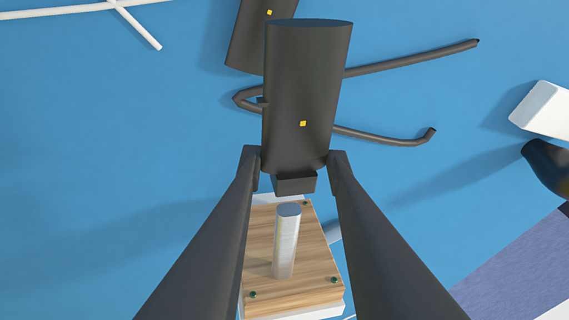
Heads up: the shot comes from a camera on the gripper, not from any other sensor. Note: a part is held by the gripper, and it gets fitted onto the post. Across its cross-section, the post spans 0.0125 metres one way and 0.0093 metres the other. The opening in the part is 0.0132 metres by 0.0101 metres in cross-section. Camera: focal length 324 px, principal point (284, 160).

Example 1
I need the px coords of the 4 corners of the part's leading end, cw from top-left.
(269, 175), (306, 171), (315, 193), (275, 198)
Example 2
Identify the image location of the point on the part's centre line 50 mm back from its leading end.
(303, 85)
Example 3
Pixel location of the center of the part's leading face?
(291, 184)
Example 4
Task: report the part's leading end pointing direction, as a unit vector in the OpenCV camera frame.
[-0.07, 0.77, 0.63]
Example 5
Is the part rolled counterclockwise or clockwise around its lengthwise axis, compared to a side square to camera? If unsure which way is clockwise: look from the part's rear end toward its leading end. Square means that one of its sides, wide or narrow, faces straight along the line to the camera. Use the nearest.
counterclockwise
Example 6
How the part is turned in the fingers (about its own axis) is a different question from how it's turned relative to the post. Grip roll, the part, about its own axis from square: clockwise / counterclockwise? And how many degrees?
counterclockwise, 13.8°
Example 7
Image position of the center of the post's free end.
(288, 209)
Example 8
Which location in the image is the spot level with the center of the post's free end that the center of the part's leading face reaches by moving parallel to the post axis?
(288, 209)
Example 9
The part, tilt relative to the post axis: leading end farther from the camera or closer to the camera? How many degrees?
farther, 0.4°
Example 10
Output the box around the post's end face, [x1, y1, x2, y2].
[276, 202, 301, 217]
